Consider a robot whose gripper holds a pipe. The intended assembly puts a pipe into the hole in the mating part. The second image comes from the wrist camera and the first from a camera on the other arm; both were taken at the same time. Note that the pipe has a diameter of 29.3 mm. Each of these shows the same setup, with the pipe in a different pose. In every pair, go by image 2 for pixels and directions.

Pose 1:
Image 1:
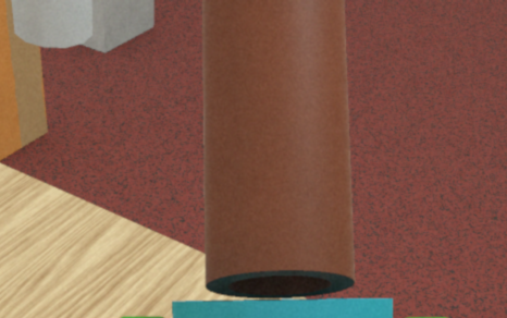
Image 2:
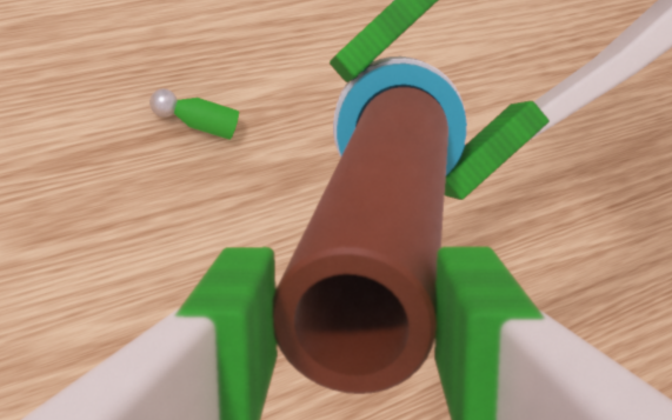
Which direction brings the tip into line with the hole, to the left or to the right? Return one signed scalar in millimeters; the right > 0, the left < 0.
-0.5
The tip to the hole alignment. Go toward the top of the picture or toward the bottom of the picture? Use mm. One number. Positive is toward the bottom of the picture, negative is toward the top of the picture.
0.1
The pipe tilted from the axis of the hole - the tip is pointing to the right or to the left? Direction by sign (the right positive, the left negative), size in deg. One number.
7
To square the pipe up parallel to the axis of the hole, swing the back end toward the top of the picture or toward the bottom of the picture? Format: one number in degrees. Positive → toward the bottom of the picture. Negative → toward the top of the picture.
-7
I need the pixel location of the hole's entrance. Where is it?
[401, 131]

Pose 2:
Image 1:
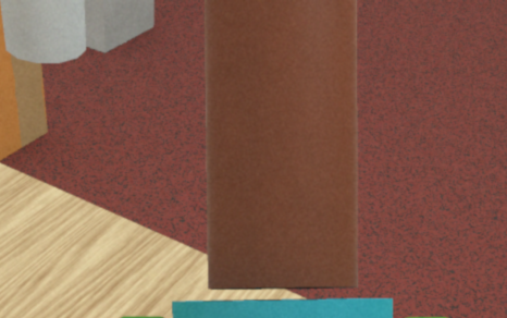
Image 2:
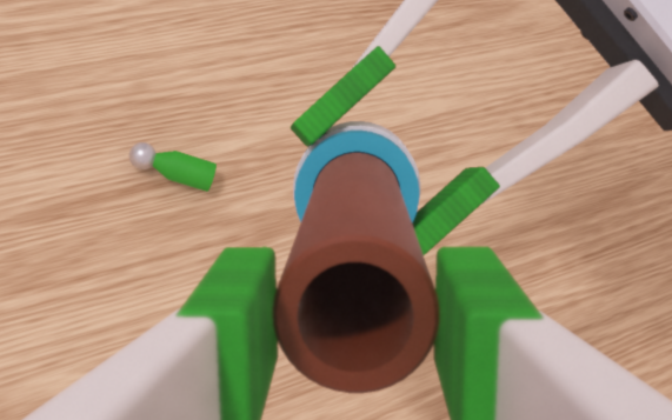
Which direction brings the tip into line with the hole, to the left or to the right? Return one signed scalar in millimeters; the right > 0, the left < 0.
0.0
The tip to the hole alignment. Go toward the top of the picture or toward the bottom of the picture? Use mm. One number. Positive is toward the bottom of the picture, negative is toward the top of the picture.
0.3
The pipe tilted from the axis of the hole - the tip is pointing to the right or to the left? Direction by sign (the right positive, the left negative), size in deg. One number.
0
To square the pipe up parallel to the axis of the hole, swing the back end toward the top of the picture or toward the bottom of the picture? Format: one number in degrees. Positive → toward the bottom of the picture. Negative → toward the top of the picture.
0
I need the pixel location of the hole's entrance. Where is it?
[356, 195]

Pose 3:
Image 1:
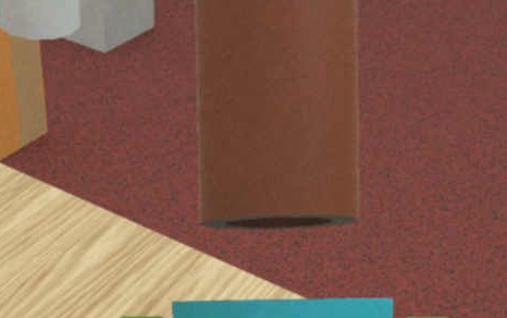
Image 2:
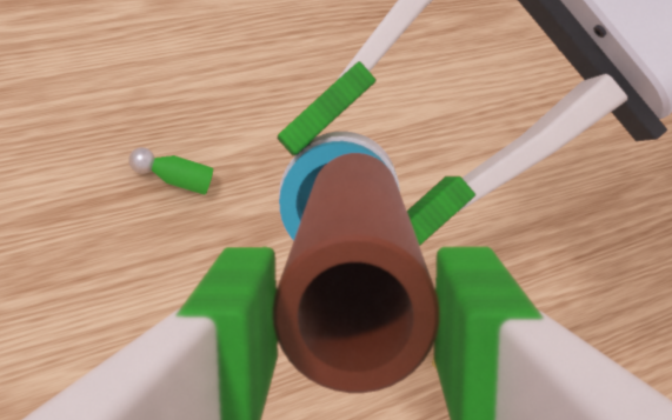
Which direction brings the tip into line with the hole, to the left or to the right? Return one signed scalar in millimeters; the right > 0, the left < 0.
-6.2
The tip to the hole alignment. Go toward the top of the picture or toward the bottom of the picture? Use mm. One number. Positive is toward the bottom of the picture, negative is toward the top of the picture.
5.4
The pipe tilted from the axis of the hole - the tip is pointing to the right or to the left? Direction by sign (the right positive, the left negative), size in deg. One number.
-1
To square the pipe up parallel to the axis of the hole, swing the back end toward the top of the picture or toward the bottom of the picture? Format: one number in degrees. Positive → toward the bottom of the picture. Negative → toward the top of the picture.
0
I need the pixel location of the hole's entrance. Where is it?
[337, 203]

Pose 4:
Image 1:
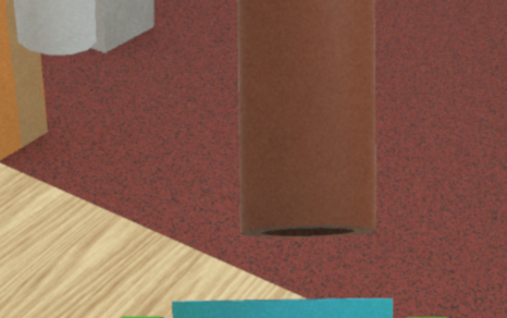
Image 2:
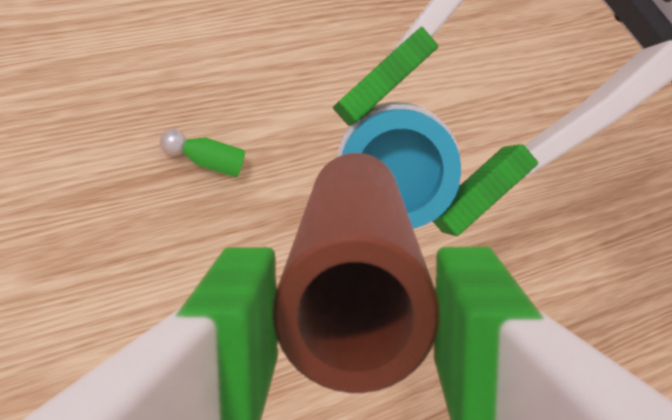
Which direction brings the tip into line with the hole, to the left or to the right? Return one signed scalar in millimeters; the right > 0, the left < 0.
15.8
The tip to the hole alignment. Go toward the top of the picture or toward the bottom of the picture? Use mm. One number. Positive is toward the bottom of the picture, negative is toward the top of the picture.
-6.5
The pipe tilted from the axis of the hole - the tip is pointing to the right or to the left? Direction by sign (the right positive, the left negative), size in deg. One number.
0
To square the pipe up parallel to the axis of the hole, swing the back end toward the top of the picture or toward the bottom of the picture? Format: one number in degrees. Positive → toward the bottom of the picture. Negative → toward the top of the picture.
0
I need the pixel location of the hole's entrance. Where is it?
[399, 171]

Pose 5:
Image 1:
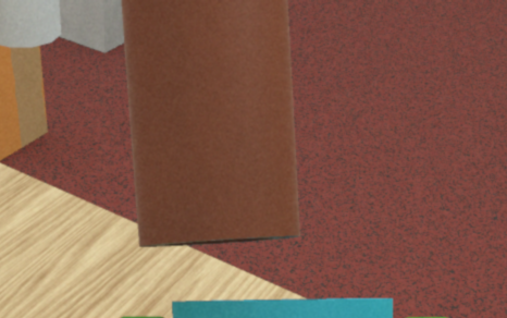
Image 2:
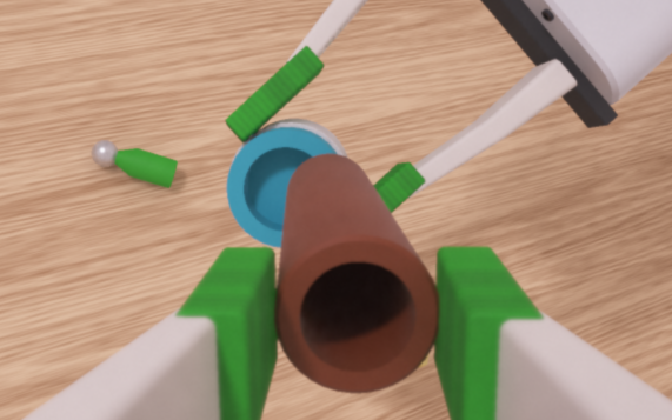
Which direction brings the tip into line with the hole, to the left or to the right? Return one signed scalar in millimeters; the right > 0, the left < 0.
-15.9
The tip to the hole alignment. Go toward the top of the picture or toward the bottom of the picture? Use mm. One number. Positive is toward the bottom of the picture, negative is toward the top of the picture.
-0.3
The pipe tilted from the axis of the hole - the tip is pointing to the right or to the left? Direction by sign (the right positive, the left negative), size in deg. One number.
-4
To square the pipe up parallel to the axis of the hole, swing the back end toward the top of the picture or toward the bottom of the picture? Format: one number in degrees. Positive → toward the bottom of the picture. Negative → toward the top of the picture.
0
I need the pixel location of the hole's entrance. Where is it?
[285, 190]
